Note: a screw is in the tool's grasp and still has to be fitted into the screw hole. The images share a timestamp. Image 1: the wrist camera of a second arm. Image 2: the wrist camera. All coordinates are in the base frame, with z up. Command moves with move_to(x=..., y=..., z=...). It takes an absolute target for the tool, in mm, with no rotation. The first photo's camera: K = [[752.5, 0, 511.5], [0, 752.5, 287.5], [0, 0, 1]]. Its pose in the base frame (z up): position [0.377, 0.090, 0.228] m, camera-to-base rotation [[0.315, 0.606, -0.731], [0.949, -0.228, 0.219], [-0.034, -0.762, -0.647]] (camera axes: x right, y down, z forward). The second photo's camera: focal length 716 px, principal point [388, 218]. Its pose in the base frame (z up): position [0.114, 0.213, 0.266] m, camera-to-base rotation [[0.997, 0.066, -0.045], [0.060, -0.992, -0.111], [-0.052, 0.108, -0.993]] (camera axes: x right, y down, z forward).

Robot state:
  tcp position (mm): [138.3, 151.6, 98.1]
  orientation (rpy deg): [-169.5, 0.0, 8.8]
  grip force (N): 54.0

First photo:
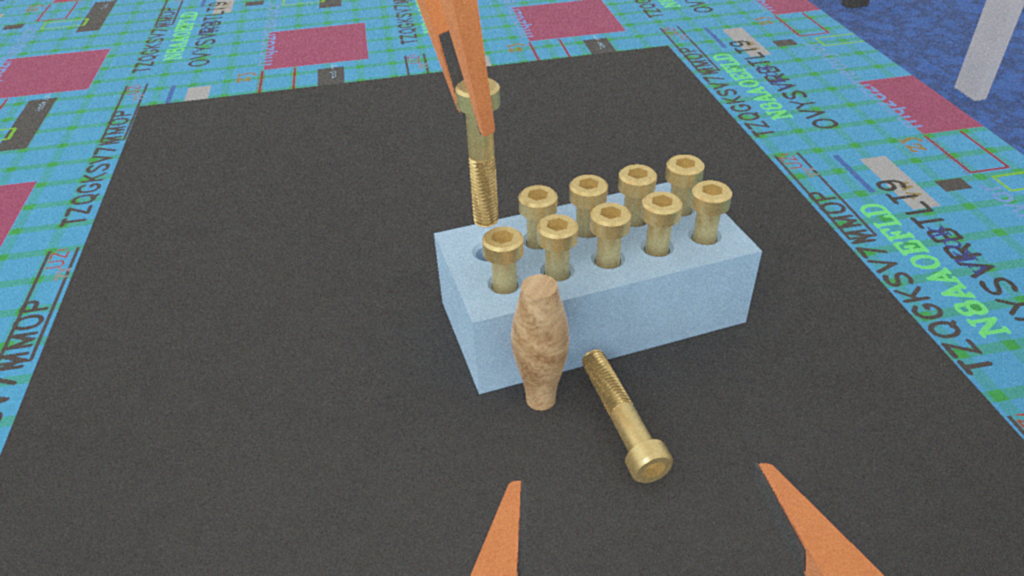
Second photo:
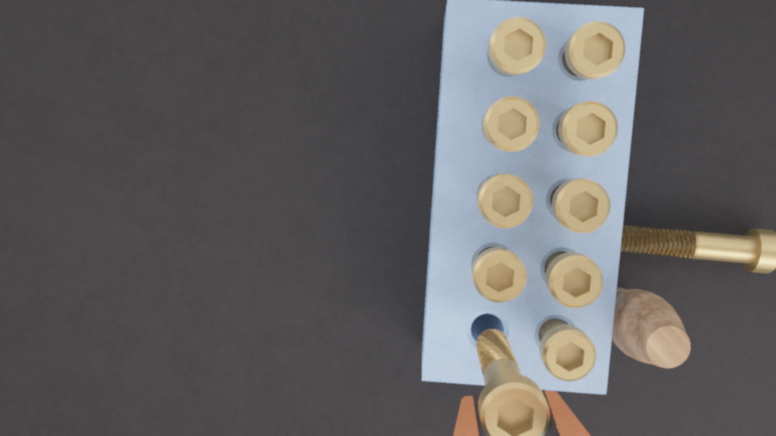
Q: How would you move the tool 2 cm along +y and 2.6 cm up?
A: move_to(x=138.3, y=171.6, z=124.1)
